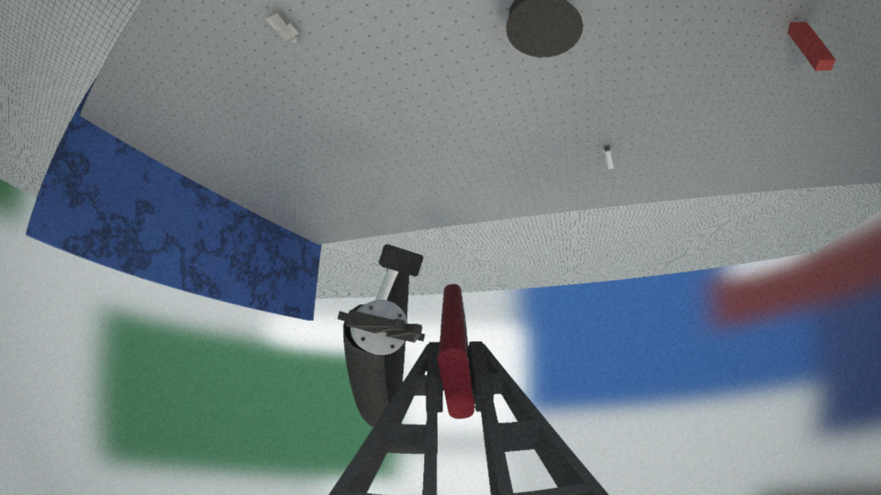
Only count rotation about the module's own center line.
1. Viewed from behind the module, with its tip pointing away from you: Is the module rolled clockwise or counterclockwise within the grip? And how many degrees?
Counterclockwise, 9 degrees
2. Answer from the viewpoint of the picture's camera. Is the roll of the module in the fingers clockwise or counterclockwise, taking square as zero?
Counterclockwise
